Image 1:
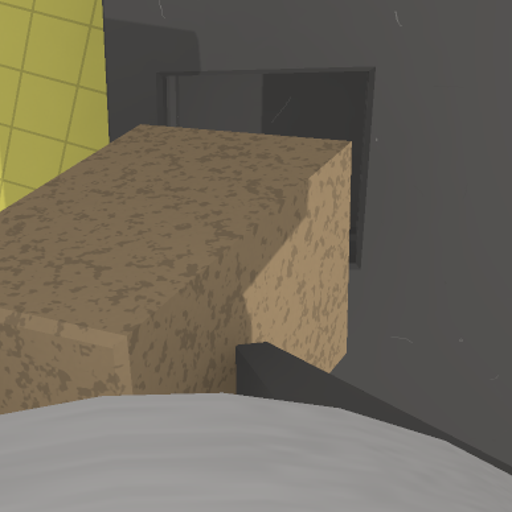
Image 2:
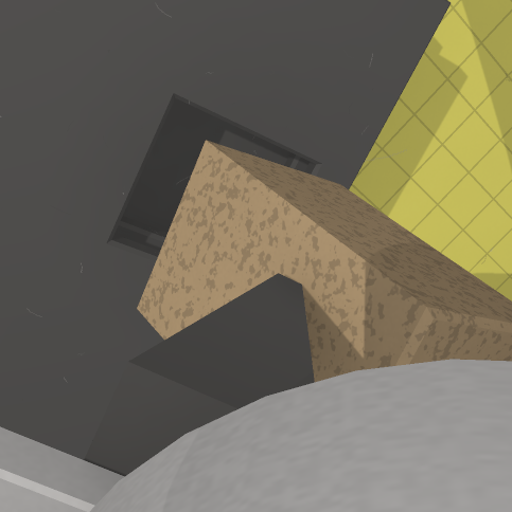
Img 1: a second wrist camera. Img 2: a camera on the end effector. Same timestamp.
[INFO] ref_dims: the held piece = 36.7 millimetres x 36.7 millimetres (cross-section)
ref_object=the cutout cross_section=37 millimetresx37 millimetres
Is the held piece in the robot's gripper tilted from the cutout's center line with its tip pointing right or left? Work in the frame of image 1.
Right
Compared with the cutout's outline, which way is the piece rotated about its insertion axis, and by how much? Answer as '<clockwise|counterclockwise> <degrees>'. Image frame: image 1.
counterclockwise 2
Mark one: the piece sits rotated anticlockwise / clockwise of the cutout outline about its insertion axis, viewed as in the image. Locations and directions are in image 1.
anticlockwise
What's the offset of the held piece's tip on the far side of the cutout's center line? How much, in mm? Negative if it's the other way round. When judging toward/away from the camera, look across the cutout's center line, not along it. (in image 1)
2
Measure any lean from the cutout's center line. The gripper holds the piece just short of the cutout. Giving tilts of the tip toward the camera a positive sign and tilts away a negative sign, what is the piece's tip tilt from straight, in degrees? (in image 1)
+9°
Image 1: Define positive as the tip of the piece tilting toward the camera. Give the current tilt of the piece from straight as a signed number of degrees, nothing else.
9
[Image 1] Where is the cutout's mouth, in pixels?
(260, 173)
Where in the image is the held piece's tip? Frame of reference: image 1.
(245, 234)
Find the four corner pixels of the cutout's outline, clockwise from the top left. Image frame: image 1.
(161, 77), (369, 72), (355, 265), (165, 260)
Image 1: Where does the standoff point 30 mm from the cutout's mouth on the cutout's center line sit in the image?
(244, 230)
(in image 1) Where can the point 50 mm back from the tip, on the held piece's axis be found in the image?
(81, 377)
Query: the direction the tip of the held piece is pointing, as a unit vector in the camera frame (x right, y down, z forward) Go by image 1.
[0.59, -0.48, 0.64]
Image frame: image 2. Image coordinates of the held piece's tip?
(240, 241)
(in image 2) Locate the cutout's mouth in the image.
(216, 203)
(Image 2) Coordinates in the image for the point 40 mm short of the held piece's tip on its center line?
(352, 338)
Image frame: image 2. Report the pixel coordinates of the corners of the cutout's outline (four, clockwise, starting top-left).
(175, 99), (317, 165), (250, 292), (111, 241)
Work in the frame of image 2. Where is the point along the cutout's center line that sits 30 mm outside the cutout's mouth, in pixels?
(238, 254)
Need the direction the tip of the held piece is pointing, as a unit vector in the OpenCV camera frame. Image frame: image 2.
[-0.59, -0.52, 0.61]
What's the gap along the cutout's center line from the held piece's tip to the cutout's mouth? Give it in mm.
27 mm
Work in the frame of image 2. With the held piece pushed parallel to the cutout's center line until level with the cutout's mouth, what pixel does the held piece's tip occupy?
(219, 196)
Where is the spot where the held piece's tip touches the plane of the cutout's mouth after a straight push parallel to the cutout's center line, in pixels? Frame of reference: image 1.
(259, 182)
